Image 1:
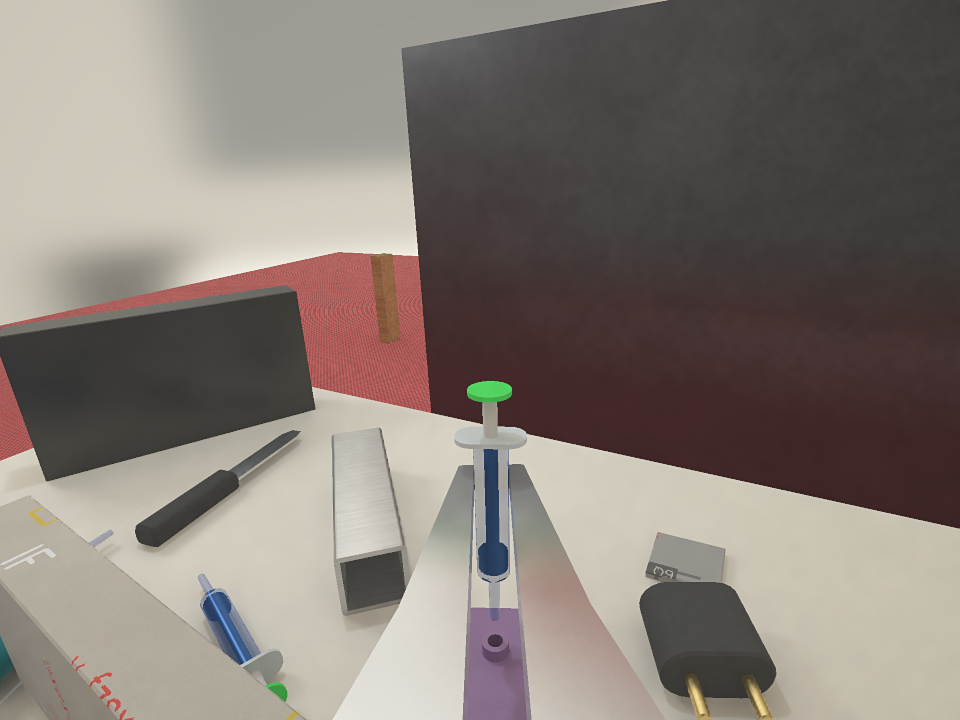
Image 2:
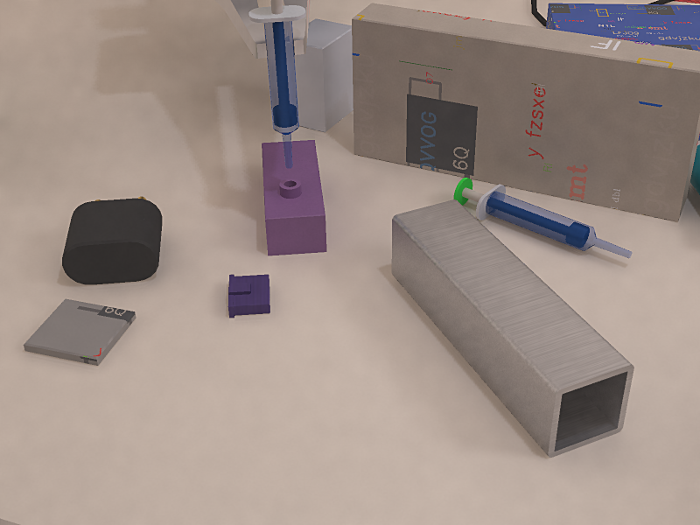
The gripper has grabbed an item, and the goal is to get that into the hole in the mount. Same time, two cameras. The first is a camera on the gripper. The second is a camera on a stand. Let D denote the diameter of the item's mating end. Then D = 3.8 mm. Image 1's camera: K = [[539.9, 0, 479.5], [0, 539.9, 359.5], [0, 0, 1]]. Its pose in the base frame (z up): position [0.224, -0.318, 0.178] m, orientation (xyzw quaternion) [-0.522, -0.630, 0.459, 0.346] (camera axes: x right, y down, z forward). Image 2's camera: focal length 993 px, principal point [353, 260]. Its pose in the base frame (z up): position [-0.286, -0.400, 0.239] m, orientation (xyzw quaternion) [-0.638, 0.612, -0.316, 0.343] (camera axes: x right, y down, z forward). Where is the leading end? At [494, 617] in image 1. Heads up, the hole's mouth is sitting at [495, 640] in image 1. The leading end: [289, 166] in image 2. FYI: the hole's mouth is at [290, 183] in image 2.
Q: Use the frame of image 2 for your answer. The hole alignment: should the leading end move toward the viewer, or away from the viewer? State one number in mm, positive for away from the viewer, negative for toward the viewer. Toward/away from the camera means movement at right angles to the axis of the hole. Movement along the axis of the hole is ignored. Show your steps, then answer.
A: Image 2: leading end at [289, 166], hole at [290, 183]
Image 1: leading end at [494, 617], hole at [495, 640]
Let g be the gap along the axis, d the offset away from image 2's camera, and s the offset to the right in image 2
s ≈ 0.0 mm
In image 2 it looks 7.3 mm out along the axis: 0.87 g + 0.5 d = 7.3
In image 1 it looks 6.9 mm out along the axis: 0.68 g - 0.73 d + 0.07 s = 6.9
Solving: g = 9.0 mm, d = -1.1 mm
=> 1.1
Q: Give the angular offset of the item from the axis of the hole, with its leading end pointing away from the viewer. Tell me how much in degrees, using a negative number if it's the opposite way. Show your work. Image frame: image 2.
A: Leading end at [289, 166]
50 mm back along its center line: [280, 57]
If it were straight, that would be at [282, 56]
The difference has a component of 1.3 px toward the viewer
At about 0.99 px/mm, that's 1.3 / 0.99 = 1.3 mm
Its upper end leans asin(1.3 / 50) = 1° that way, so its leading end points away from the viewer
=> 1
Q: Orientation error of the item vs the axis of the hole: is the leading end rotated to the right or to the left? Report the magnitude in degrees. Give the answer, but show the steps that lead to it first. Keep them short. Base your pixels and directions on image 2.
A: Leading end at [289, 166]
50 mm back along its center line: [280, 57]
If it were straight, that would be at [282, 56]
The difference has a component of 1.8 px to the left
At about 2.52 px/mm, that's 1.8 / 2.52 = 0.7 mm
Its upper end leans asin(0.7 / 50) = 1° that way, so its leading end points to the right
=> right, 1°
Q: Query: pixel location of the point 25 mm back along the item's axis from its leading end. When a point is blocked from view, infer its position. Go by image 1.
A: [493, 556]
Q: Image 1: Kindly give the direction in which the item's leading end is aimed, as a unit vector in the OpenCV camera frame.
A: [0.03, 0.95, 0.32]
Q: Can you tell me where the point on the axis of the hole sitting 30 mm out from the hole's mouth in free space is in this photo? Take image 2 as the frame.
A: [286, 121]
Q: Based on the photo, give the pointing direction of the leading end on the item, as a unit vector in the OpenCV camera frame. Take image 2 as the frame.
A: [0.03, 0.81, 0.59]
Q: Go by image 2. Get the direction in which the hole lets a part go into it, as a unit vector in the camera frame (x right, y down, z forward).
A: [0.02, 0.82, 0.57]
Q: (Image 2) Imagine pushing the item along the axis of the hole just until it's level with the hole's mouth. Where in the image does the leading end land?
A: [290, 185]
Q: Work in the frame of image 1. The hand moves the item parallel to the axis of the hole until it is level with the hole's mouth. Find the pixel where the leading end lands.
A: [495, 637]
